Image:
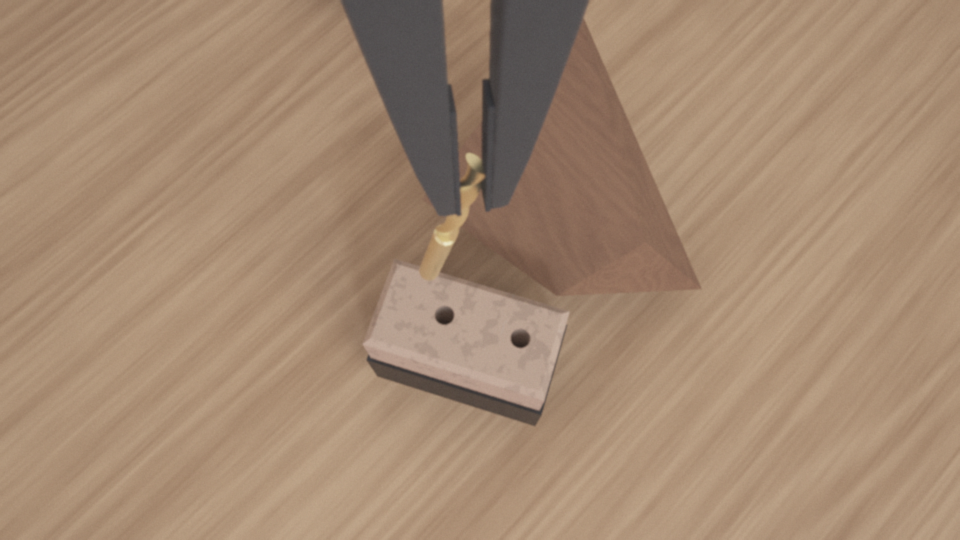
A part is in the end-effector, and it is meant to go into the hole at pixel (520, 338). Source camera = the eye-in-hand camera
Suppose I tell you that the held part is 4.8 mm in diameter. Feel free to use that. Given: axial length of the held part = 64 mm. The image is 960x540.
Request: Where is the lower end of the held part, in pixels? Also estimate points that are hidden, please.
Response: [428, 271]

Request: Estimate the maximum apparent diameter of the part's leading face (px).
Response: 16 px

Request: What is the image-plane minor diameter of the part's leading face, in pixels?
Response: 15 px

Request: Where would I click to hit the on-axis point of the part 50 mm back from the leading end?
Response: [462, 195]

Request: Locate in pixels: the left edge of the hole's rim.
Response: [510, 338]

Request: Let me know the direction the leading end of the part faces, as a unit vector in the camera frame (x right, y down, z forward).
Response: [-0.19, 0.27, 0.94]

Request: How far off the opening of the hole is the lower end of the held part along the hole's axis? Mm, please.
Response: Hard to tell from nearly end-on: probably 1 to 20 mm. A side view would help.

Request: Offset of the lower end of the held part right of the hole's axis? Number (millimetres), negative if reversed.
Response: -22.4

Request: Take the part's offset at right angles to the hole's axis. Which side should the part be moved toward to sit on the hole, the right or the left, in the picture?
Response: right

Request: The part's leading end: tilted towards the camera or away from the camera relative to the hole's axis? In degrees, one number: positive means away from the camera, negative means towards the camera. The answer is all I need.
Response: 3

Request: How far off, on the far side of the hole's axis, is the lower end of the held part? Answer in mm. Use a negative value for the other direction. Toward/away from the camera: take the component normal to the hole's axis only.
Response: 14.1

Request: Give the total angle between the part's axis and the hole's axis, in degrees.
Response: 11 deg
